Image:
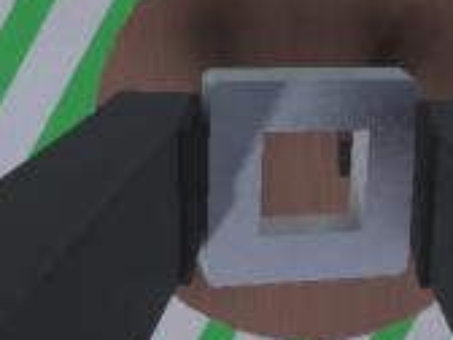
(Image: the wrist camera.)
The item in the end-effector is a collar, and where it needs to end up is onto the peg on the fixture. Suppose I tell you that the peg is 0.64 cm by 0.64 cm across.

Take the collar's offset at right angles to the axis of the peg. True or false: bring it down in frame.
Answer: True
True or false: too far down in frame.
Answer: False
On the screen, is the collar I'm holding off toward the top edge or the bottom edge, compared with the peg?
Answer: top
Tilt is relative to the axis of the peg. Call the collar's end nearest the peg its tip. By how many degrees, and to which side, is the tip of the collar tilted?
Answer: 13° to the left
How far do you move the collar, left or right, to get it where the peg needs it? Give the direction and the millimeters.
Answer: 9.8 mm right
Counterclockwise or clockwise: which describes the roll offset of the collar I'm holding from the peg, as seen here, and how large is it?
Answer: Clockwise, 3°.
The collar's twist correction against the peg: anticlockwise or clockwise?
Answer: The twist correction is anticlockwise.
